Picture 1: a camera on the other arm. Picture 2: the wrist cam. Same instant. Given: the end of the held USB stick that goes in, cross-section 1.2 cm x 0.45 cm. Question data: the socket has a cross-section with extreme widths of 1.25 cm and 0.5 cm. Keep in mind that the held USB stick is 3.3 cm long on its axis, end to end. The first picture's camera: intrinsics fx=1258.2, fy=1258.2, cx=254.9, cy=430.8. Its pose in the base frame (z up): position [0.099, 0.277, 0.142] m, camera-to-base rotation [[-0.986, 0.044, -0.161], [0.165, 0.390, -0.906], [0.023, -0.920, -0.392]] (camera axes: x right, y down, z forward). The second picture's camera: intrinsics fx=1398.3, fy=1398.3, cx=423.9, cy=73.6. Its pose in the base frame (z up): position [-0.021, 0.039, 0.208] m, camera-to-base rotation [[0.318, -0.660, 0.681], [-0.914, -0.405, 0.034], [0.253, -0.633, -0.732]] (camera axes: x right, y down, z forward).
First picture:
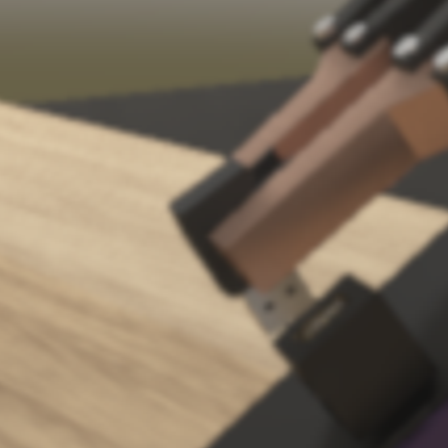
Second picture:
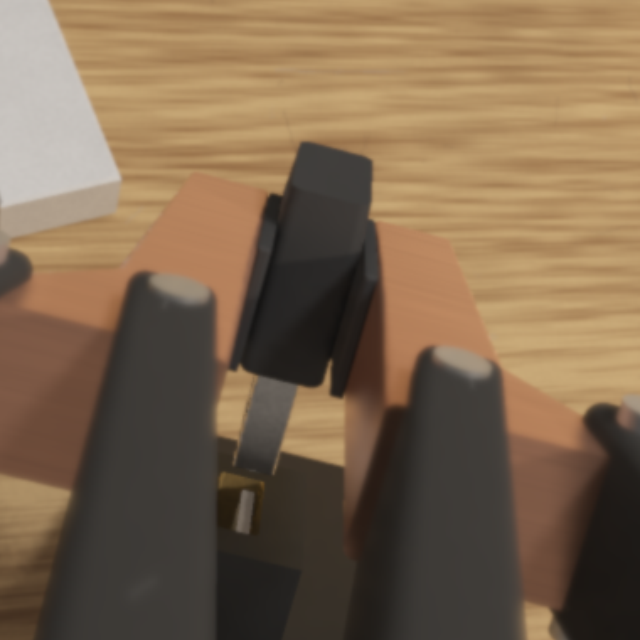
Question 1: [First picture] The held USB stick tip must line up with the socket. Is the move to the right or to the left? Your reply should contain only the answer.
Right
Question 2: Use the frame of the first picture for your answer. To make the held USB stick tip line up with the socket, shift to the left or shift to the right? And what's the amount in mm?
5.0 mm right
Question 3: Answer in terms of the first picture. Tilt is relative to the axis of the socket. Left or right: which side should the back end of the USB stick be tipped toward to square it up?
Left
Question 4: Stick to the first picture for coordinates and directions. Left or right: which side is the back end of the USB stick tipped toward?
Right
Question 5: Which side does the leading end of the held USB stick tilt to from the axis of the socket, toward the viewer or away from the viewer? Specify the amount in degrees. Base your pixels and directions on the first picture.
0 degrees
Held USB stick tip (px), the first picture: (289, 317)
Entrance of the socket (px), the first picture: (322, 317)
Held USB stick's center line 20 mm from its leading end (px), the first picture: (239, 238)
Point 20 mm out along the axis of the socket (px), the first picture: (264, 246)
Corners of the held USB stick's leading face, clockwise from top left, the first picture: (261, 331), (309, 295), (318, 302), (269, 338)
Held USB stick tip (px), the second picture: (257, 443)
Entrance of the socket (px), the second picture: (239, 502)
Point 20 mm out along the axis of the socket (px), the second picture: (289, 329)
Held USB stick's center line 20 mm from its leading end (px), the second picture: (303, 280)
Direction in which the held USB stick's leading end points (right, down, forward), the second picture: [-0.27, 0.93, 0.24]
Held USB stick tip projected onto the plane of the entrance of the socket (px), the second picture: (246, 483)
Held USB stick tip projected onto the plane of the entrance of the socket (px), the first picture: (303, 333)
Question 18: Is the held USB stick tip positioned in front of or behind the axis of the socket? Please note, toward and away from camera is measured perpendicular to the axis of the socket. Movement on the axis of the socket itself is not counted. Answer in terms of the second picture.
Behind
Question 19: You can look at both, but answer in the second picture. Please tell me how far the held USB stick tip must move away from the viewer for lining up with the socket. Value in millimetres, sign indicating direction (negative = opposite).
-5.0
